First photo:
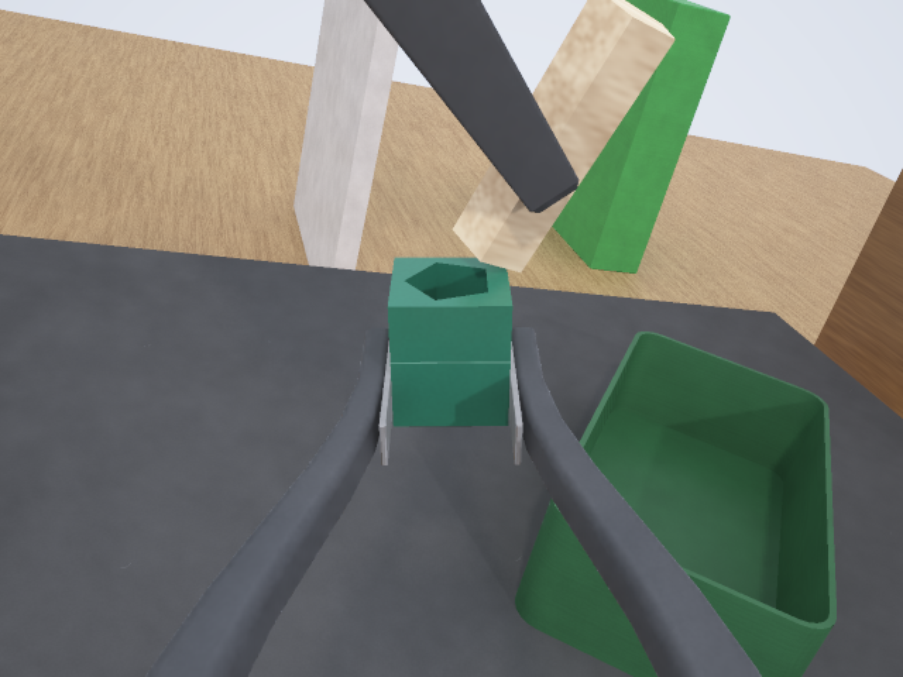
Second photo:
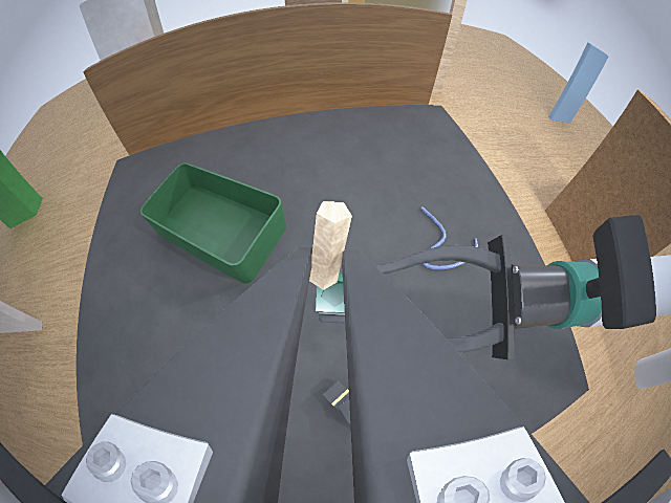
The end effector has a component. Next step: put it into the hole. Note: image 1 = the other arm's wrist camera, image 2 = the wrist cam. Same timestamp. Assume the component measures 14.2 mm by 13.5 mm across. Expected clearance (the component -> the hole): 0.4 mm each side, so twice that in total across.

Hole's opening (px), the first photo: (449, 280)
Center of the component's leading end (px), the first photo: (489, 246)
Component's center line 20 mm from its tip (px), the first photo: (548, 151)
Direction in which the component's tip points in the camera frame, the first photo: [-0.47, 0.73, 0.50]
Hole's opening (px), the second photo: (335, 292)
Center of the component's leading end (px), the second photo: (323, 278)
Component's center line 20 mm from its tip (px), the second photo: (327, 252)
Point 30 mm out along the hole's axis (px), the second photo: (338, 285)
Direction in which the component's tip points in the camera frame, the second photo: [-0.13, 0.68, 0.72]
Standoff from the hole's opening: 3.4 mm
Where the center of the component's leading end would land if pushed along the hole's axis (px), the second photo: (323, 279)
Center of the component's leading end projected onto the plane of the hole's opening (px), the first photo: (489, 264)

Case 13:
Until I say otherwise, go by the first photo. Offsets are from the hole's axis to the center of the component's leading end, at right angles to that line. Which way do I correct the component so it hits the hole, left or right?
left

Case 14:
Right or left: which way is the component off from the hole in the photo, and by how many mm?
Right, 6.9 mm

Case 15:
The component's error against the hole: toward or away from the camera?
Away

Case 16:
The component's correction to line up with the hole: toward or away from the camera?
Toward

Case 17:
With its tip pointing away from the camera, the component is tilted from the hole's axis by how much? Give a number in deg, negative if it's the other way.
4

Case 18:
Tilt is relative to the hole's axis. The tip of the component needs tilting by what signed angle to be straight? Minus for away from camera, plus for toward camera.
+4°

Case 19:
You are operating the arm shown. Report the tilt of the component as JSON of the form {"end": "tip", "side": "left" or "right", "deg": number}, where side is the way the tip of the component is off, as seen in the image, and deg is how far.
{"end": "tip", "side": "left", "deg": 28}

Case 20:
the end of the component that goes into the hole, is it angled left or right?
left
